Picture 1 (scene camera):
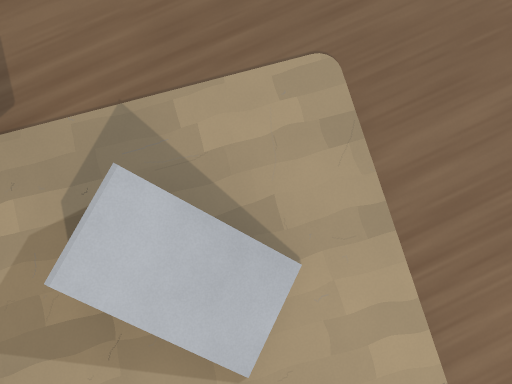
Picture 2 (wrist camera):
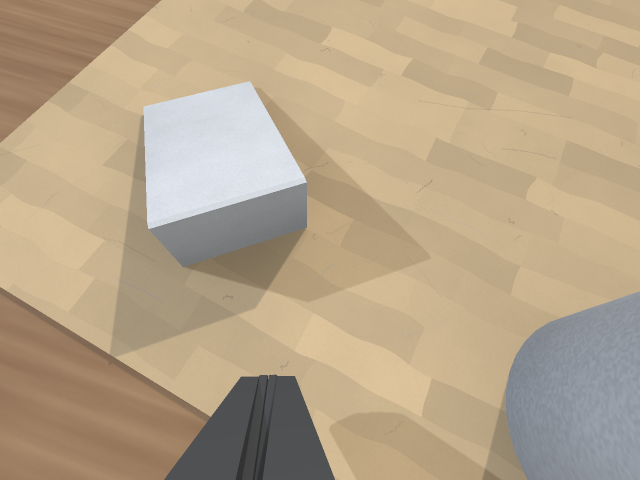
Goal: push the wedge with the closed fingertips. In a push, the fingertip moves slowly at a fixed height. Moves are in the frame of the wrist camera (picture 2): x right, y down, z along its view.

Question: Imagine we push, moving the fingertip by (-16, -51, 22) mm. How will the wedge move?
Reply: It slides along with almost no turn.
